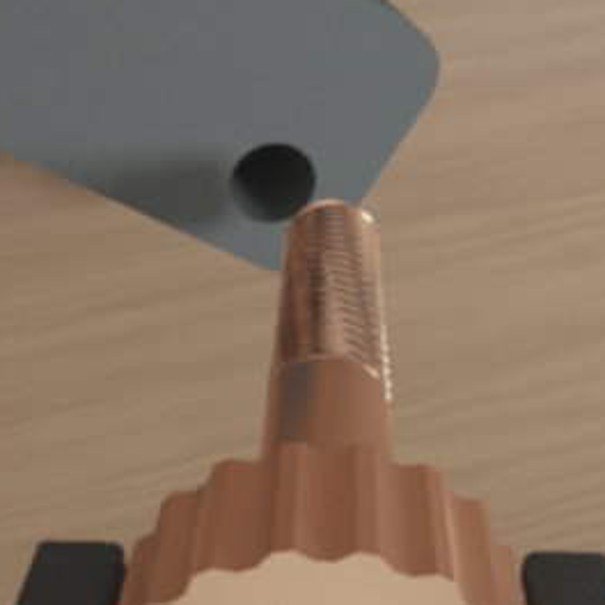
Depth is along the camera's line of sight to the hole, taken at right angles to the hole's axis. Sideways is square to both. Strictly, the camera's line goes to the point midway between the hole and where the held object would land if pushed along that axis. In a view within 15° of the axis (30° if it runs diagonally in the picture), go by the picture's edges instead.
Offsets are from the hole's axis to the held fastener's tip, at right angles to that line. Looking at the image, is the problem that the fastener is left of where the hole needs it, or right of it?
It's right of it.

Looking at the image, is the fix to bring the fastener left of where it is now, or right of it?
The fix is to bring it left.

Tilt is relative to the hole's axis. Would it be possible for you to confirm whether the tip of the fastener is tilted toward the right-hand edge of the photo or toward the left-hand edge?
It is tilted toward the right-hand edge.

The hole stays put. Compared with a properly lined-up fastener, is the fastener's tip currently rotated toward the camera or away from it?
The tip is rotated 7° away from the camera.
